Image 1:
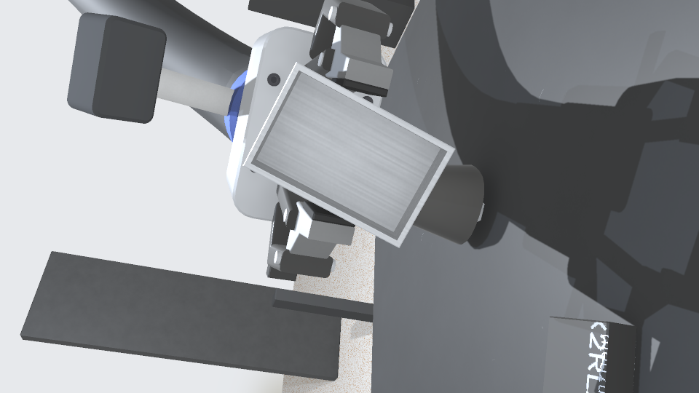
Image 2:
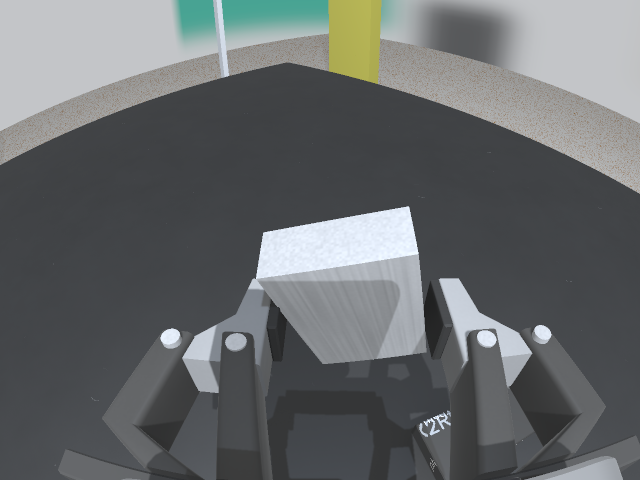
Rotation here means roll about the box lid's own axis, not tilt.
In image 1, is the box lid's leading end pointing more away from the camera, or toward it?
Toward

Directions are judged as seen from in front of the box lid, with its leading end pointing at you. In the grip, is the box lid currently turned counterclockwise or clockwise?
Clockwise

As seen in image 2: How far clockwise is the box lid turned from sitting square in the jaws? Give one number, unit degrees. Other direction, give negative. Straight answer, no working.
-15
